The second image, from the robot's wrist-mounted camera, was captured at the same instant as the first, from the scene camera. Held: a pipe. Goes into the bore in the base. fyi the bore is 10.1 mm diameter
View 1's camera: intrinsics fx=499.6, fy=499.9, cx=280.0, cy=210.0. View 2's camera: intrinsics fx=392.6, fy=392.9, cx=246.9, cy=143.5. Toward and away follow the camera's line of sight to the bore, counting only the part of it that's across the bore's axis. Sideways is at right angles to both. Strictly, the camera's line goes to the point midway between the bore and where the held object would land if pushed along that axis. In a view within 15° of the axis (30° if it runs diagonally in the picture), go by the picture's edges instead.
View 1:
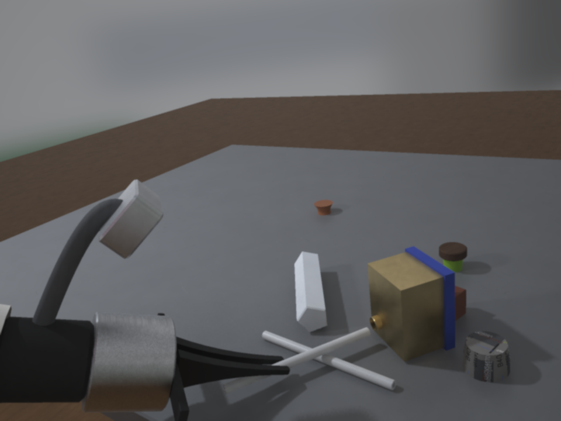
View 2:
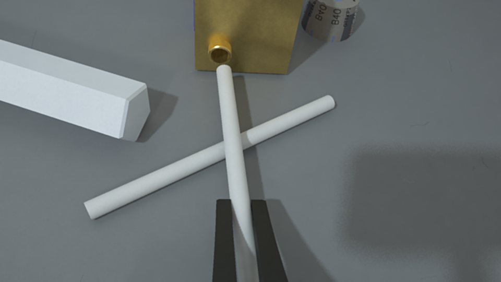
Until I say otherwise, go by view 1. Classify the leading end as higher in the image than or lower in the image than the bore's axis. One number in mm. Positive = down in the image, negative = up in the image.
+4.9
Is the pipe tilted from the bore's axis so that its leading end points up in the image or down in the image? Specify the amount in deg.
3° up
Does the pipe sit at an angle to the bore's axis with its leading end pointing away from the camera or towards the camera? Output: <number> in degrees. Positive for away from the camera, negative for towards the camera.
+4
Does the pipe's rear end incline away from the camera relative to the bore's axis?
No
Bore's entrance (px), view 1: [372, 323]
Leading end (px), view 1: [367, 331]
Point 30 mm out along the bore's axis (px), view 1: [343, 334]
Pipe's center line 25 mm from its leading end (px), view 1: [343, 341]
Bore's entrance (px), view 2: [219, 55]
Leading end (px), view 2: [223, 70]
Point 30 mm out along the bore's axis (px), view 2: [219, 94]
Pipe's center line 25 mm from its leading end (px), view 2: [227, 103]
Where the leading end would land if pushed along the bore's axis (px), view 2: [223, 62]
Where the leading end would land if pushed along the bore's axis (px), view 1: [374, 329]
